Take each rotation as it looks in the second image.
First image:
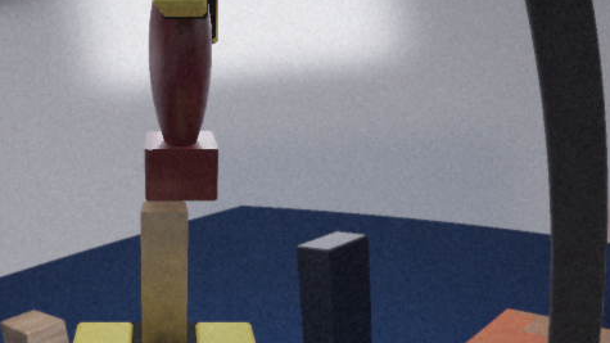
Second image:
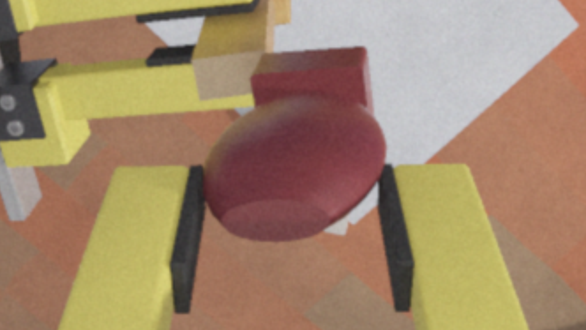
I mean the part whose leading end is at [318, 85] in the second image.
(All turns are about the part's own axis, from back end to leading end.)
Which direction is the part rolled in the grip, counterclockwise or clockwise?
Counterclockwise
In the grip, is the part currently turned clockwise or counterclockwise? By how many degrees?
Counterclockwise, 7°
